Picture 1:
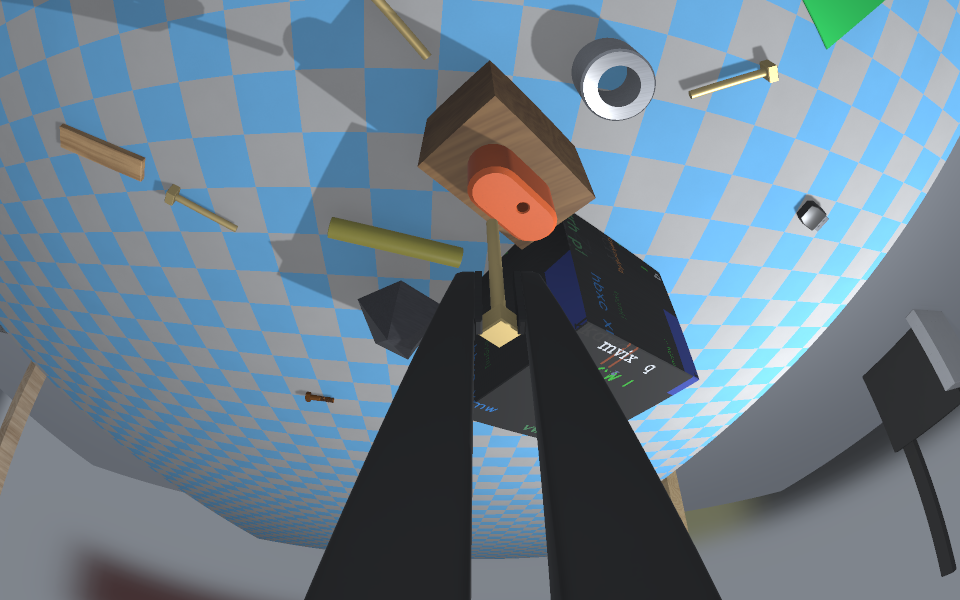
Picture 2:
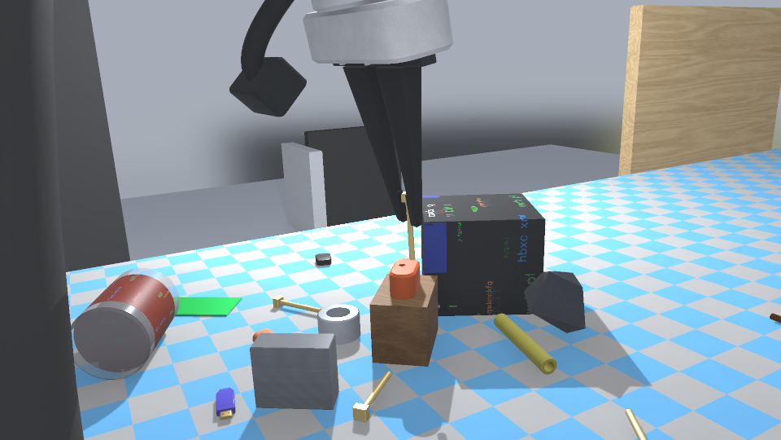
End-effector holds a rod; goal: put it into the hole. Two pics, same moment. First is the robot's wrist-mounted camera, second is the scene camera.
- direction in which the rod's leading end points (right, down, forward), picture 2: [0.07, 0.96, 0.29]
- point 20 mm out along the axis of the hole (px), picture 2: (401, 242)
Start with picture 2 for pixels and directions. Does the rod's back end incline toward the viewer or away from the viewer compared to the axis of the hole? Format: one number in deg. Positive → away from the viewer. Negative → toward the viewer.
-1
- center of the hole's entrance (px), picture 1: (522, 207)
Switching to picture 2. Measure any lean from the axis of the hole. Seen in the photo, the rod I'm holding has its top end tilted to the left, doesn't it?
Yes
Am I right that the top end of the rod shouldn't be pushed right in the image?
No
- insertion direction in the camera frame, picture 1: [-0.02, -0.73, 0.68]
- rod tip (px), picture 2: (412, 259)
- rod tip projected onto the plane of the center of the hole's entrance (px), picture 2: (412, 268)
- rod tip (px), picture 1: (492, 223)
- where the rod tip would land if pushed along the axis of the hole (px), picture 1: (491, 211)
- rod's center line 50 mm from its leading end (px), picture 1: (499, 320)
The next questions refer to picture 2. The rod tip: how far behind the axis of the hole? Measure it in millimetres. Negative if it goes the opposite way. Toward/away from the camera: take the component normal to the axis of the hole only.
-9.3
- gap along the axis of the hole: 7.9 mm
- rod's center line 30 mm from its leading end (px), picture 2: (410, 224)
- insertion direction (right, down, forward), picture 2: [0.03, 0.96, 0.26]
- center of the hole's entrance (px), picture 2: (402, 265)
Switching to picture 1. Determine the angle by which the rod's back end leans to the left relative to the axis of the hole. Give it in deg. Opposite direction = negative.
0
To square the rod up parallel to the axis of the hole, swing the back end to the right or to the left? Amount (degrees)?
0°
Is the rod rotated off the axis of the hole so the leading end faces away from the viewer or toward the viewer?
away
